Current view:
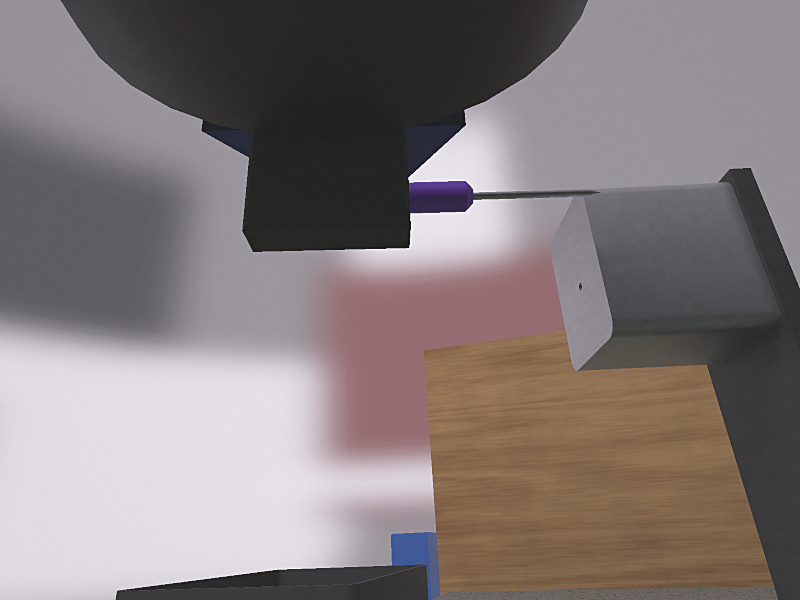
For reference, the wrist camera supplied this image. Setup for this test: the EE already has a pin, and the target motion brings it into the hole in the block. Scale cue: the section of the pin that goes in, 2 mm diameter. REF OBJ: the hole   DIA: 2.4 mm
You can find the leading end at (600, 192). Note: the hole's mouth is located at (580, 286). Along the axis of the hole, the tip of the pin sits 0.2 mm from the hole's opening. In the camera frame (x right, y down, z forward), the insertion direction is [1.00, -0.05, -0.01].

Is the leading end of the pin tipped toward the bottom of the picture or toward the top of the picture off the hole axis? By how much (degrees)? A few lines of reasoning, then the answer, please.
Leading end at (600, 192)
50 mm back along its center line: (419, 197)
If it were straight, that would be at (418, 201)
The difference has a component of 3.1 px toward the top of the picture
At about 3.69 px/mm, that's 3.1 / 3.69 = 0.8 mm
Its back end leans asin(0.8 / 50) = 1° that way, so its leading end points toward the bottom of the picture
Final answer: 1° down
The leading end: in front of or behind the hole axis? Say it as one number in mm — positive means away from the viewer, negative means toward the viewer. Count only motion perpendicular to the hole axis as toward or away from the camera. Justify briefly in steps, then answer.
Leading end at (600, 192), hole at (580, 286)
Gap along the axis ≈ 0.2 mm
Pushed straight in, it lands at (600, 192)
Its miss has a component of 21.0 px toward the viewer
Scale that way ≈ 1.29 px/mm
Offset = 21.0 / 1.29 = 16.3 mm
Final answer: -16.3
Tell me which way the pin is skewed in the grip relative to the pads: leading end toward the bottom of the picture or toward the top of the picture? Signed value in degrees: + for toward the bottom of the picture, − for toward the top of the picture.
0
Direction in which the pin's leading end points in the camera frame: [1.00, -0.03, 0.01]
